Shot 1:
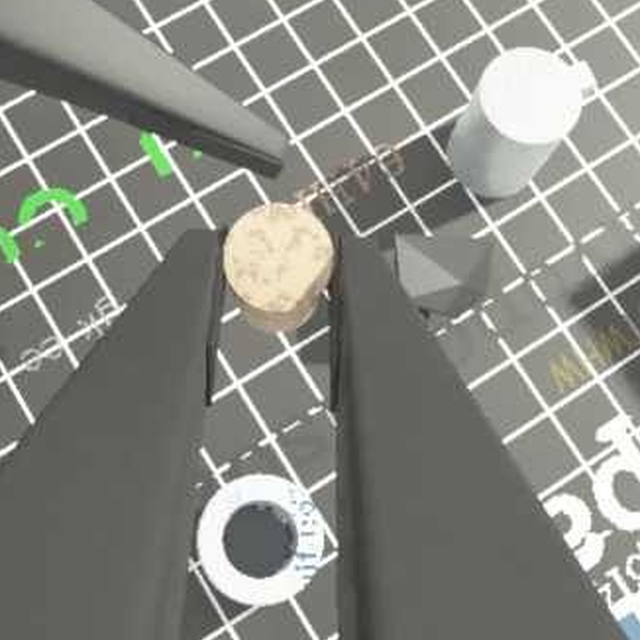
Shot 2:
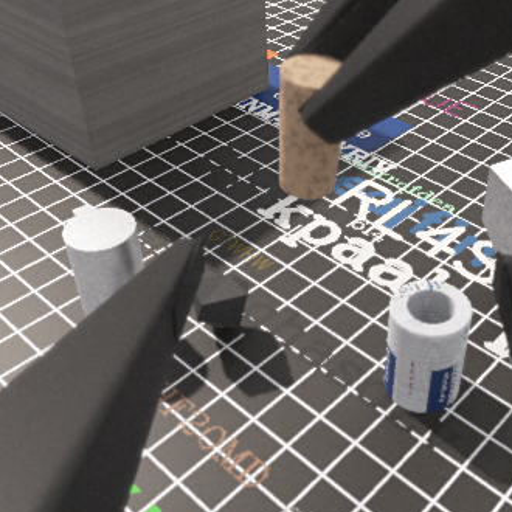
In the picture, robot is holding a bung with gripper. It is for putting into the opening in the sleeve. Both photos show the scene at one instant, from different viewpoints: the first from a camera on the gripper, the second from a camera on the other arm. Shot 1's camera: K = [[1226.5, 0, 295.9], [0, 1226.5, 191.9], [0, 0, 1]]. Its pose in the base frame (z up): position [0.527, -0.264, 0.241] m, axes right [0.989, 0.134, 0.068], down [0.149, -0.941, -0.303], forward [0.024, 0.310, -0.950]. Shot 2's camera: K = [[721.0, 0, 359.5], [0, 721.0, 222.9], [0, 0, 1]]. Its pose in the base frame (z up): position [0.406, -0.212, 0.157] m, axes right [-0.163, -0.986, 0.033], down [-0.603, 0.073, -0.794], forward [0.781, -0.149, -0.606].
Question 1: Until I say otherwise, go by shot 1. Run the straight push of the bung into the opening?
Not yet. Swing the bung's rear end 2.5° right and 3.6° toward the top of the picture, pivoting on its tip. Shift the bung 31.9 mm toward the bottom of the picture. Then push it straight in.
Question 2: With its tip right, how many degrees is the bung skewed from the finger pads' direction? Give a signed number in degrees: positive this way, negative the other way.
0.0
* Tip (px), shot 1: (276, 291)
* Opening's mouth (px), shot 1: (260, 538)
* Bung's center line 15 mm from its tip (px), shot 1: (277, 272)
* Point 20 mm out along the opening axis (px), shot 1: (265, 534)
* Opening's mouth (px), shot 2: (431, 306)
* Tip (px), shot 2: (307, 182)
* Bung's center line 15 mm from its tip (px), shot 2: (312, 120)
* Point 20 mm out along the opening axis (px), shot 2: (439, 245)
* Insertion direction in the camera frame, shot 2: [-0.03, 0.79, 0.61]
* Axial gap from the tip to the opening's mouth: 43.3 mm
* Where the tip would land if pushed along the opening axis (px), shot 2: (309, 329)
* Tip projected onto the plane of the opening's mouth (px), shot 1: (263, 348)
